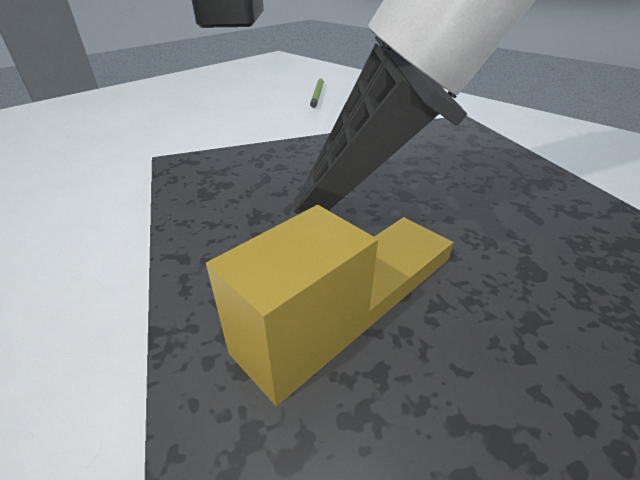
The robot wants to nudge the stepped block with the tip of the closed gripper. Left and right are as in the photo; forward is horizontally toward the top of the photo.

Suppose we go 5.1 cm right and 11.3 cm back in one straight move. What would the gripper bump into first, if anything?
The stepped block
